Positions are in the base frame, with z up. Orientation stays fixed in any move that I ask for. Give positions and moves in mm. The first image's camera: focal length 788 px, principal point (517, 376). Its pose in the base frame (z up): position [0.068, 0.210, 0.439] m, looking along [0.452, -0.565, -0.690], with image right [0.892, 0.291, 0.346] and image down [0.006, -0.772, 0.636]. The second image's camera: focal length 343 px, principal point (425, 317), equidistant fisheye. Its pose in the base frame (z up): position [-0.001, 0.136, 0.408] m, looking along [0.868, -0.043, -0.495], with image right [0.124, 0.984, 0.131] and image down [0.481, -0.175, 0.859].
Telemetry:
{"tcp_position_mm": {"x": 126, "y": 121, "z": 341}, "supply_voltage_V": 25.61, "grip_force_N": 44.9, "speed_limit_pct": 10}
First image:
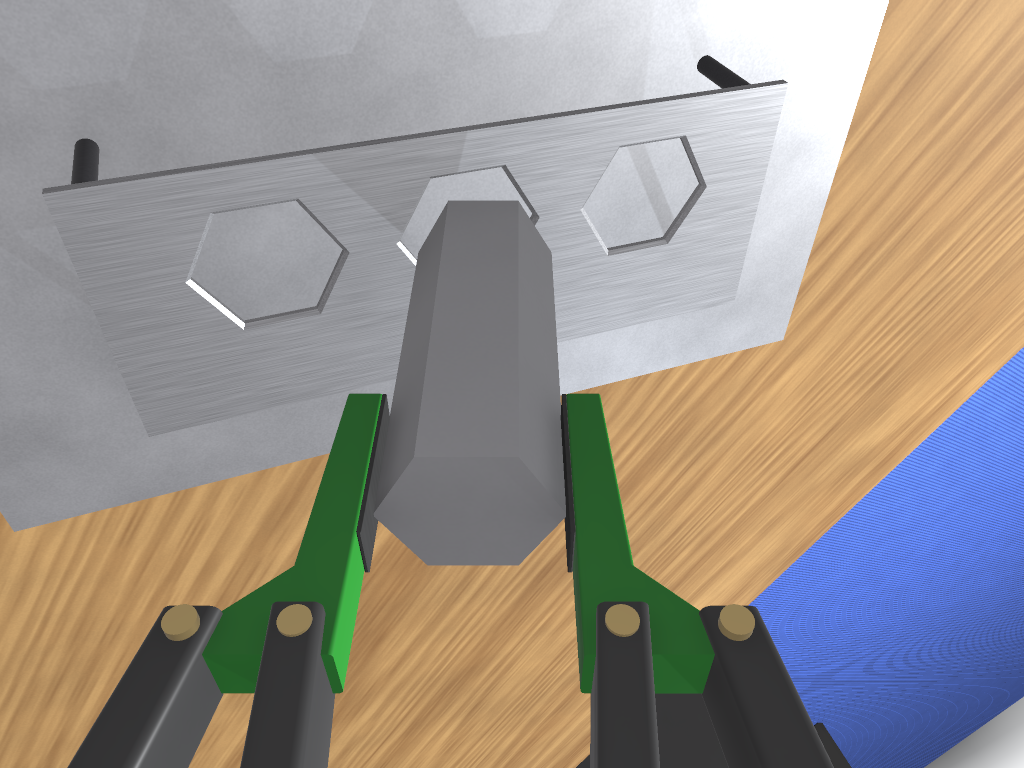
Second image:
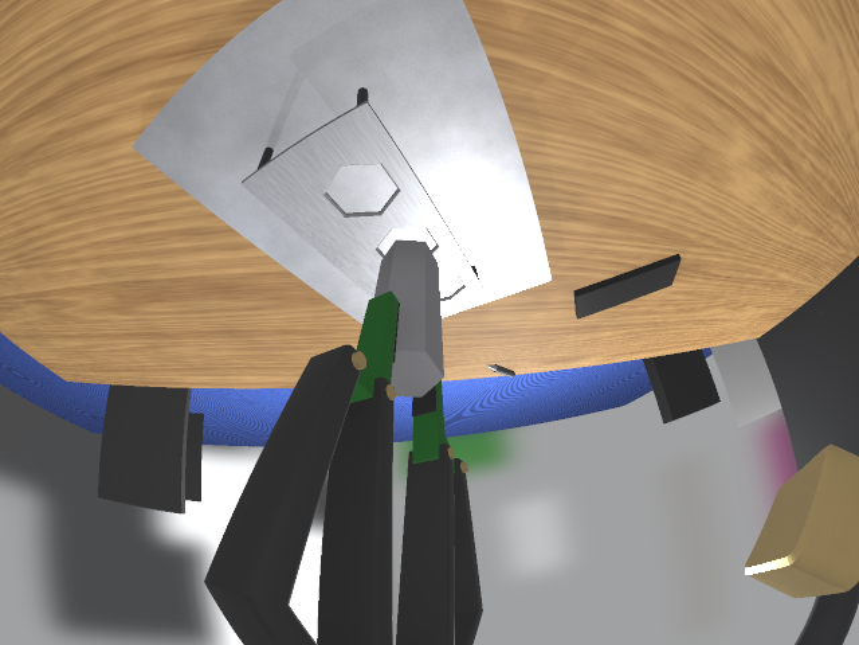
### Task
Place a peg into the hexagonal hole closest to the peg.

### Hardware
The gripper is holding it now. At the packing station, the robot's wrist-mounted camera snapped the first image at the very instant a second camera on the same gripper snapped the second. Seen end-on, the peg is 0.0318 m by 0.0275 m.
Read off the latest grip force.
44.9 N
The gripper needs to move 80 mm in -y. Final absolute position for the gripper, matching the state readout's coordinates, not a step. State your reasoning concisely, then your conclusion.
Now at {"x": 126, "y": 121, "z": 341}
Move by {"x": 0, "y": -80, "z": 0}
x: 126 + 0 = 126
y: 121 - 80 = 41
z: 341 + 0 = 341
Answer: {"x": 126, "y": 41, "z": 341}
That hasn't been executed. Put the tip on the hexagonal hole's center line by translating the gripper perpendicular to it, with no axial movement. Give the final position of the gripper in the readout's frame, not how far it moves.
{"x": 125, "y": 121, "z": 341}
